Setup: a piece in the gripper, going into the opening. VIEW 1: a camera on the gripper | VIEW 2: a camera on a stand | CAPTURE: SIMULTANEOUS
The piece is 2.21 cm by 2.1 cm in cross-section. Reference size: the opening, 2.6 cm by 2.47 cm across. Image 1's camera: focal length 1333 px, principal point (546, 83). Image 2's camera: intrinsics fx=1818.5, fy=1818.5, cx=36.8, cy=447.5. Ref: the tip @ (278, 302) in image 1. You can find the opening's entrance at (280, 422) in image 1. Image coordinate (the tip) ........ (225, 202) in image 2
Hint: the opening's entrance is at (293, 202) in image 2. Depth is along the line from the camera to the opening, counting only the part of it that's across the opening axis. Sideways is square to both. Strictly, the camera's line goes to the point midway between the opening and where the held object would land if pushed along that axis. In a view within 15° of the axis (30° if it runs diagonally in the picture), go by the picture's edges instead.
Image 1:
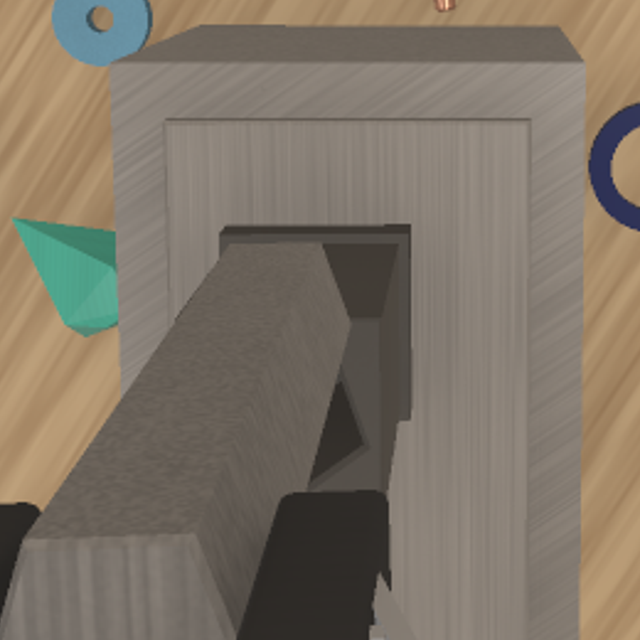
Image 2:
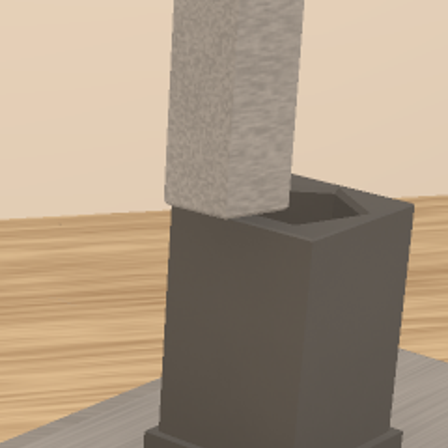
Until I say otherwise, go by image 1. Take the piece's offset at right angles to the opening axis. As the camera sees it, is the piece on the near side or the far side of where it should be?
the near side
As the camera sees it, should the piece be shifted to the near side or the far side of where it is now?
the far side
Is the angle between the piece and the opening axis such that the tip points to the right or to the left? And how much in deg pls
0 degrees
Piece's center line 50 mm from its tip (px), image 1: (218, 427)
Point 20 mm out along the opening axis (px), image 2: (302, 97)
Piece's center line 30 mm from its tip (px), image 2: (236, 34)
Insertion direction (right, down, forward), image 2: [-0.03, 0.91, 0.41]
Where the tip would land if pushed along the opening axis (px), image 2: (224, 223)
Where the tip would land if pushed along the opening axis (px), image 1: (281, 294)
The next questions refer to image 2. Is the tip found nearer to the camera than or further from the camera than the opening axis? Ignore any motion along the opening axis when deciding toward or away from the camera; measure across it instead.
Nearer
